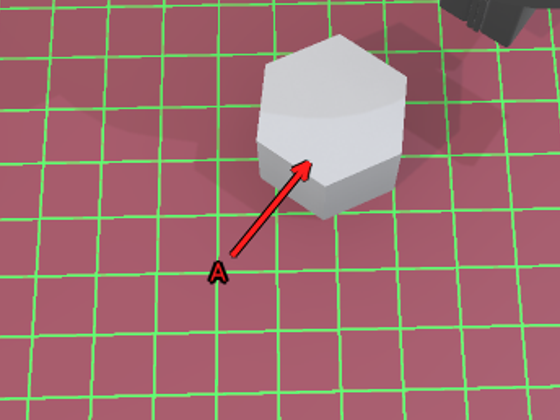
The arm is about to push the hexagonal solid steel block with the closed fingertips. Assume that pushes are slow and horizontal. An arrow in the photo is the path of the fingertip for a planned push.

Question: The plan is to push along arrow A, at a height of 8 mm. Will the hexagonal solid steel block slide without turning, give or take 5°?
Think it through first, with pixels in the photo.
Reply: The push goes from (233, 254) to (307, 164).
In the photo, it goes mostly up.
The center of mass is at (331, 128). Projected to the push's height, it's at (331, 136).
The push's line passes through the center of mass.
Pushing up, through the center of mass, slides it with almost no turn.
Answer: Yes
